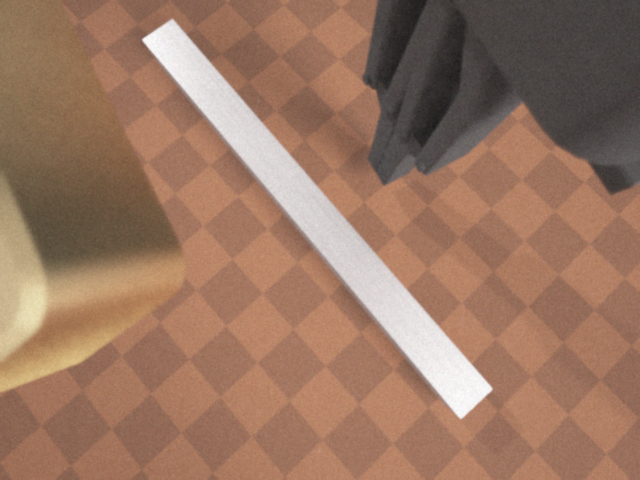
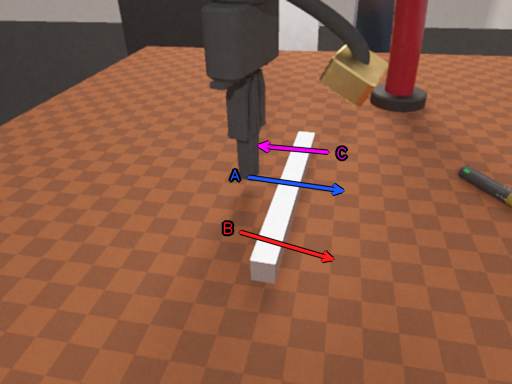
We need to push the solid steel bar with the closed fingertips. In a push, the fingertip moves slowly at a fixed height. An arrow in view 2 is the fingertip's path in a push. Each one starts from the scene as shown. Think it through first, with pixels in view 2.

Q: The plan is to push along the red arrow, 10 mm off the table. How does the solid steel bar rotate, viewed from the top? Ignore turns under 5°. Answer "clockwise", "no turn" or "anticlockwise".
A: Center of mass: (289, 190)
Path: (240, 232) to (331, 258)
Looking along the push, its line passes 86 mm right of the center of mass.
Pushing on the right turns it counterclockwise.
Answer: anticlockwise

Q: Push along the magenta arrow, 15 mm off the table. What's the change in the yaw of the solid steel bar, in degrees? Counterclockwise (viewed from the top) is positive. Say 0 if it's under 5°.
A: Center of mass: (289, 190)
Path: (327, 152) to (260, 146)
Looking along the push, its line passes 91 mm right of the center of mass.
Pushing on the right turns it counterclockwise.
Answer: 27
